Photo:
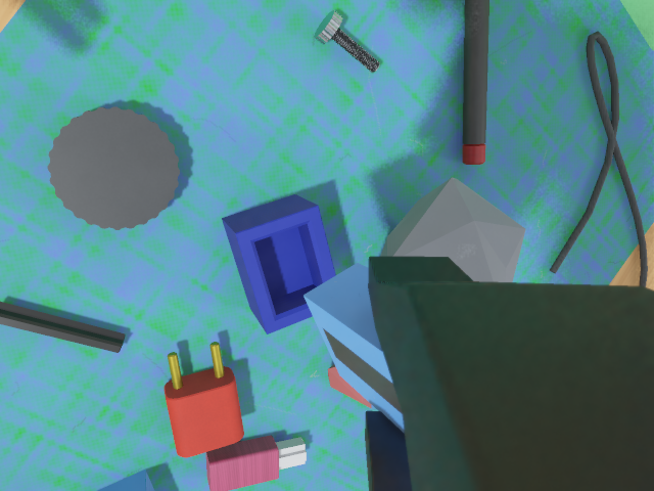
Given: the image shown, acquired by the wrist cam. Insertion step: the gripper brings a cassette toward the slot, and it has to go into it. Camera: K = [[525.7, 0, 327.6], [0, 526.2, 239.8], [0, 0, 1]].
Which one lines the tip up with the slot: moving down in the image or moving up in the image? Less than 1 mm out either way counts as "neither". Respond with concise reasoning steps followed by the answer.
Tip at (348, 319), slot at (292, 270)
Gap along the axis ≈ 69.6 mm
Pushed straight in, it lands at (283, 259)
Its miss has a component of 12.3 px up in the image
Scale that way ≈ 2.29 px/mm
Offset = 12.3 / 2.29 = 5.4 mm
Answer: Down

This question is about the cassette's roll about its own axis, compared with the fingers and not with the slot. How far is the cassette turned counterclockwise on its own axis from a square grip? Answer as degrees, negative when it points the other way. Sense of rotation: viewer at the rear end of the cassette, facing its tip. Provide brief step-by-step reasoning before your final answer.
Across its tip, its midline runs from (321, 336) to (373, 303)
Square in the fingers, that would run from (319, 325) to (375, 314)
So it's rolled about 23° counterclockwise
Answer: 23

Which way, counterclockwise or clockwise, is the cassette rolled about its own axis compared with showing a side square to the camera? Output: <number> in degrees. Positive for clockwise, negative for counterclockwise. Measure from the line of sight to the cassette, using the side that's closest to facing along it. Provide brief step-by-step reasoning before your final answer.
Across its tip, its midline runs from (321, 336) to (373, 303)
Square to the camera, that would run from (330, 346) to (365, 293)
So it's rolled about 28° clockwise
Answer: 28

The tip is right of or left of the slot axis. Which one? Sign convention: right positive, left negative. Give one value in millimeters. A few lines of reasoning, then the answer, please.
Tip at (348, 319), slot at (292, 270)
Gap along the axis ≈ 69.6 mm
Pushed straight in, it lands at (283, 259)
Its miss has a component of 9.3 px left
Scale that way ≈ 2.3 px/mm
Offset = 9.3 / 2.3 = 4.0 mm
Answer: -4.0

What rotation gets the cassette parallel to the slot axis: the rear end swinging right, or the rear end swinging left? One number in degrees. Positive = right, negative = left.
-5

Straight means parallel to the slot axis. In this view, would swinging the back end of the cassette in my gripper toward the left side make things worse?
No

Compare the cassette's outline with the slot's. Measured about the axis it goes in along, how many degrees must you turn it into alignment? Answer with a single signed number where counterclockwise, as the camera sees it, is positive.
-8 degrees

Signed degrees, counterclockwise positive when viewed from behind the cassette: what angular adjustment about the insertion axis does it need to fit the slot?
-8

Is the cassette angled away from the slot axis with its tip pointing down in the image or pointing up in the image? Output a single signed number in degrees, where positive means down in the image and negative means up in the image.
1
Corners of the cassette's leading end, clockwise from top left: (302, 294), (357, 262), (388, 341), (339, 375)
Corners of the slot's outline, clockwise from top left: (255, 242), (308, 224), (327, 296), (277, 316)
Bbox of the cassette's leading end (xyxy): [302, 262, 388, 375]
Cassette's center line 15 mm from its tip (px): (373, 337)
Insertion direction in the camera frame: [-0.36, -0.22, 0.91]
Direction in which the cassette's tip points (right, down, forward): [-0.44, -0.19, 0.88]
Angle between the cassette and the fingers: 27°
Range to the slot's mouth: 22.3 cm
